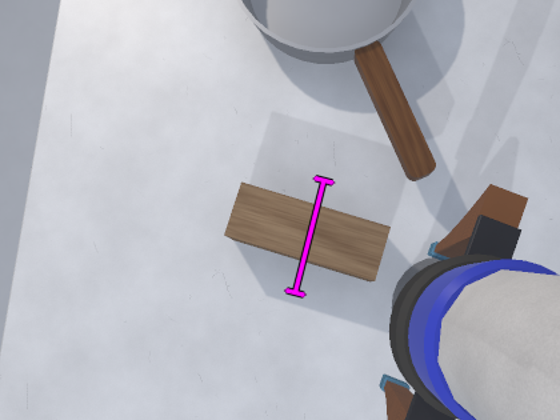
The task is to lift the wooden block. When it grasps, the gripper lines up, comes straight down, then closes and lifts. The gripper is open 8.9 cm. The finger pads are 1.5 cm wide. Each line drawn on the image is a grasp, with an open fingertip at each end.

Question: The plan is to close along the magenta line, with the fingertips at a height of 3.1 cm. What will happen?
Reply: It's held firmly, and lifts cleanly.
